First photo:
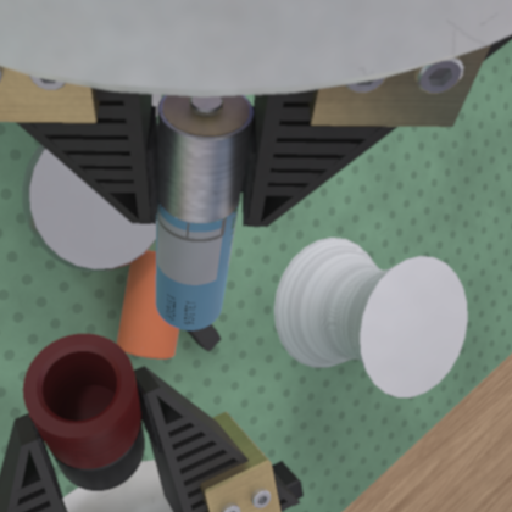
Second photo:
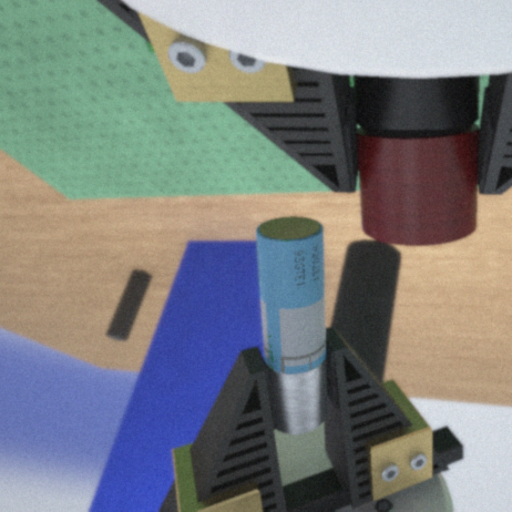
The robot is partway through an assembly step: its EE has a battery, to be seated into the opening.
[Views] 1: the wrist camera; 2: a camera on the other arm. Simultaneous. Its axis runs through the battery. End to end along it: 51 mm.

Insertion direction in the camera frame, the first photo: [0.04, 0.60, 0.80]
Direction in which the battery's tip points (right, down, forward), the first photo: [0.00, 0.63, 0.77]
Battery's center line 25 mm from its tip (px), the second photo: (294, 327)
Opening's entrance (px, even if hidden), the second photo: (419, 224)
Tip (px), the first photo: (188, 303)
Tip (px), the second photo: (289, 226)
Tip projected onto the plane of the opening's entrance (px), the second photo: (288, 216)
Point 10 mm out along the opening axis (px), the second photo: (419, 270)
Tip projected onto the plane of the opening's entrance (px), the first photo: (188, 308)
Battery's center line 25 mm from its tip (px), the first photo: (195, 223)
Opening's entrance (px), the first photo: (78, 382)
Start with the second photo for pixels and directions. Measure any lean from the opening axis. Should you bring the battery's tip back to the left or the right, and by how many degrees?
The left, 3°
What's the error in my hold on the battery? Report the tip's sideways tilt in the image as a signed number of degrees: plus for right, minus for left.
3°
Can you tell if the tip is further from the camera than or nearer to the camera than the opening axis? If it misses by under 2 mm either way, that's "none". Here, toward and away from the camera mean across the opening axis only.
Further
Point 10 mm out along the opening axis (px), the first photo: (71, 359)
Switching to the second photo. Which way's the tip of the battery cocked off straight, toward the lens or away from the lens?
Toward
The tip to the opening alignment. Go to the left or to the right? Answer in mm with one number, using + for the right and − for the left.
26.5
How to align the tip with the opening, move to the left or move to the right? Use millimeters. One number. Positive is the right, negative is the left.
26.5
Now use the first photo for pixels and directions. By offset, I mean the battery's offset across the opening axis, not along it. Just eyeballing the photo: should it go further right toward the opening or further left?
It should go further left.
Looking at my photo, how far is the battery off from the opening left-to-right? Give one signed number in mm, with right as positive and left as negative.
+24.9 mm
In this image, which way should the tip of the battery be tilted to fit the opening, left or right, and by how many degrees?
Right, 3 degrees
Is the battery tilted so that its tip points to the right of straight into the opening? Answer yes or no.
no
